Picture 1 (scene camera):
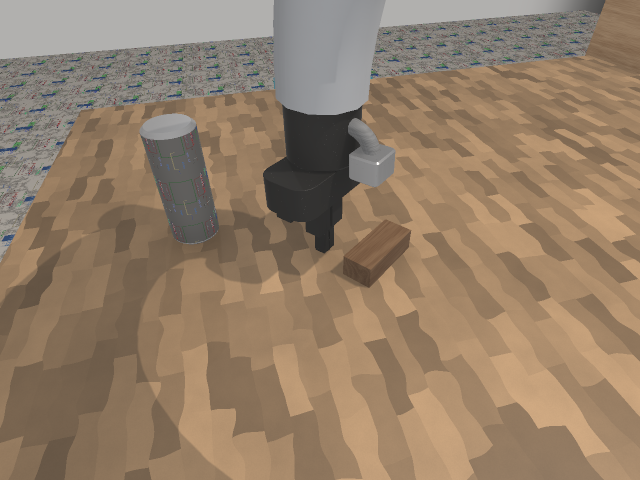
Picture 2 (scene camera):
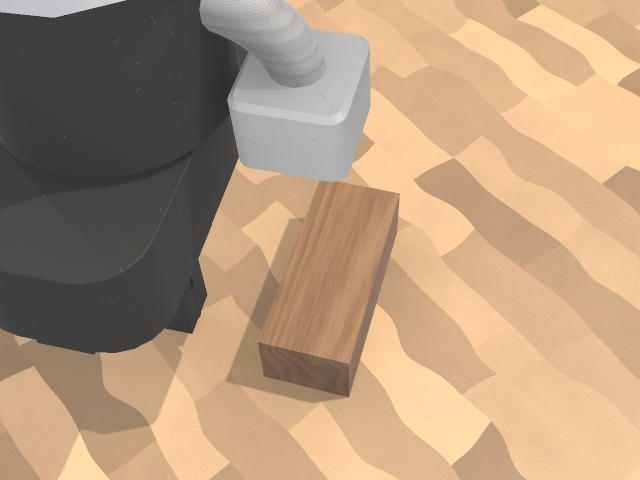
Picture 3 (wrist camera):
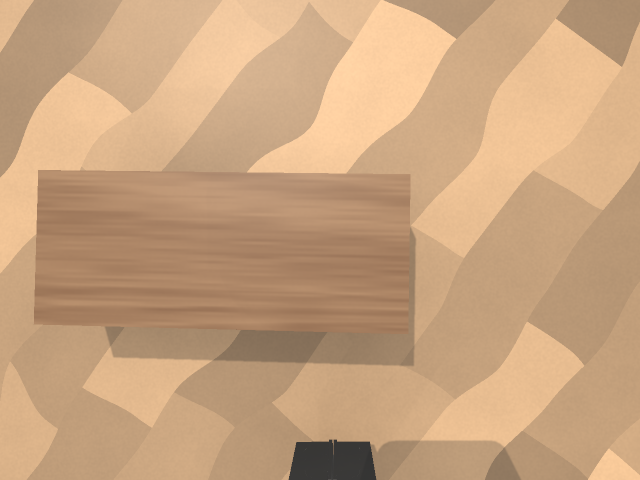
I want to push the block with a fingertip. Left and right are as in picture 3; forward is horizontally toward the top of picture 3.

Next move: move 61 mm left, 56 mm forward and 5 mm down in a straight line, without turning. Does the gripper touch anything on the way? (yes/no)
yes
